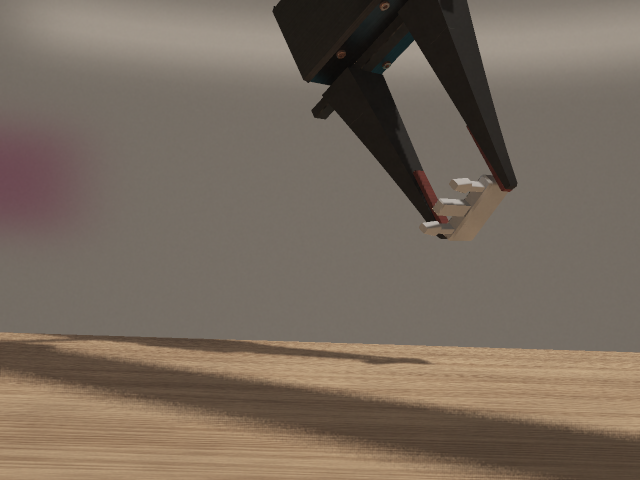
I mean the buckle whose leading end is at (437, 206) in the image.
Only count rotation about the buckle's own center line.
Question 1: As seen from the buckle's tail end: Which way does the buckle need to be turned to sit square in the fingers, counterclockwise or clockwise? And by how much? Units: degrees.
17 degrees counterclockwise
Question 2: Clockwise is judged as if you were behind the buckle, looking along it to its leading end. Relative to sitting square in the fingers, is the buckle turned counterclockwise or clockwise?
clockwise
